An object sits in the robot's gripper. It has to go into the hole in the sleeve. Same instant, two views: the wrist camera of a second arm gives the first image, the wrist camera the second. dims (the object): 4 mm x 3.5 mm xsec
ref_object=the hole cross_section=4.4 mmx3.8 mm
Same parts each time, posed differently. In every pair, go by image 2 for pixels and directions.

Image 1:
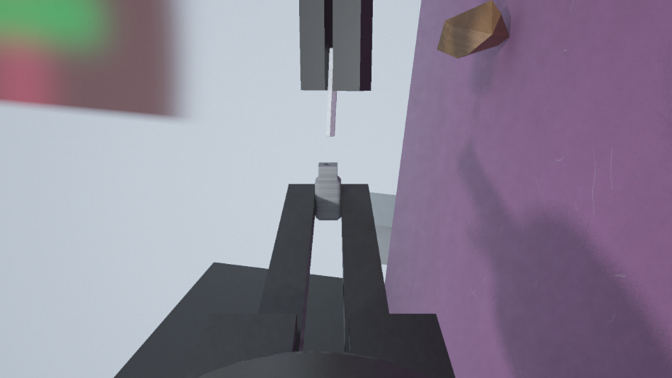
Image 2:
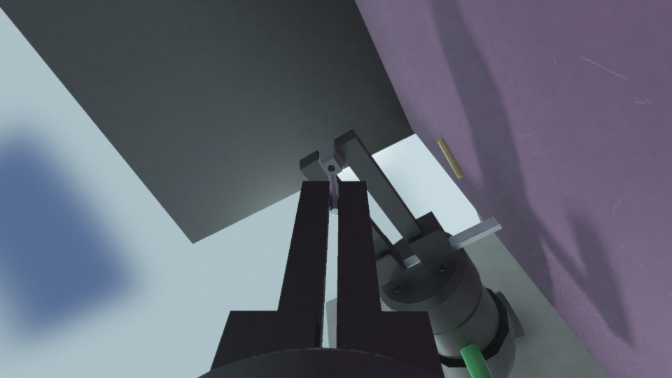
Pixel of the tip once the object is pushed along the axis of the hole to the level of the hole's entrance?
[332, 166]

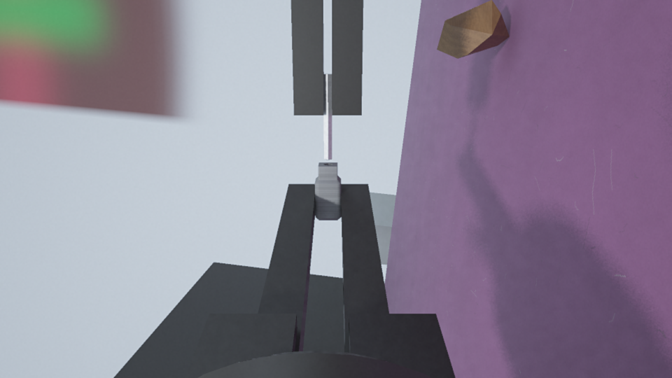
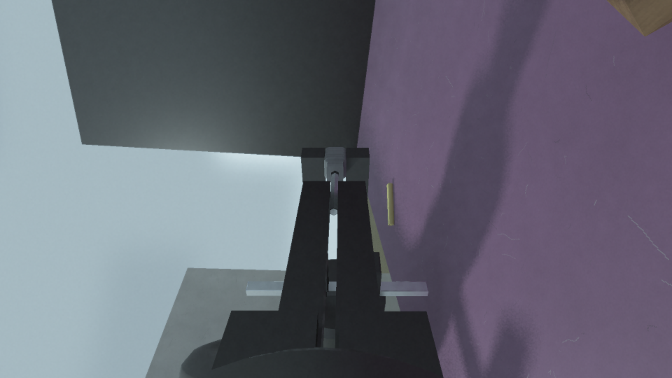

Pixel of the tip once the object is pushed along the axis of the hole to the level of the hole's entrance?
[335, 174]

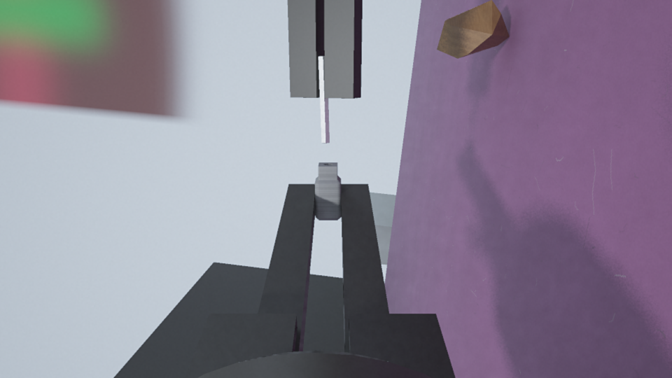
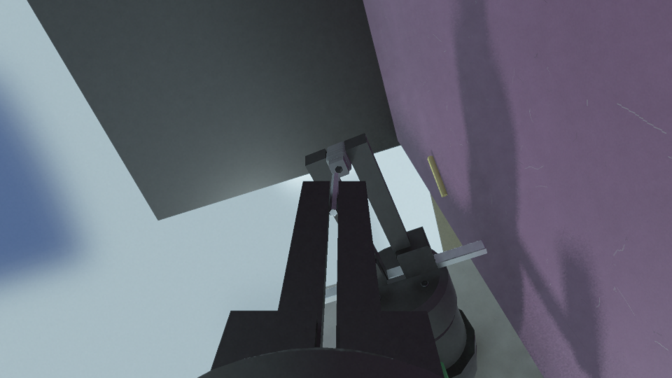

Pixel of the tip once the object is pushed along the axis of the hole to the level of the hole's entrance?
[336, 168]

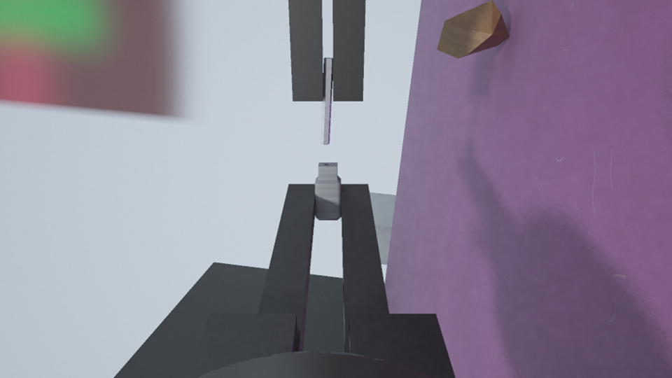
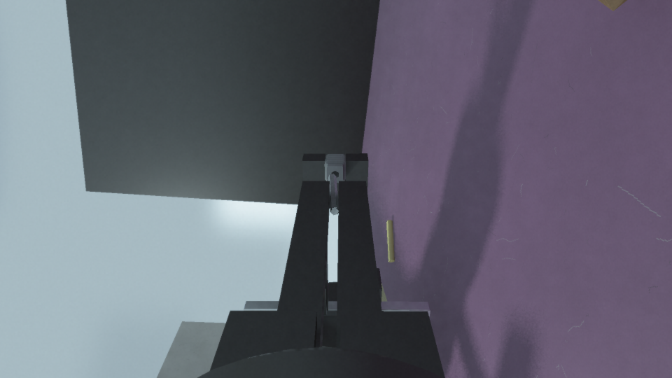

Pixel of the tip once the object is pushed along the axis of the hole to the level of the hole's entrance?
[332, 172]
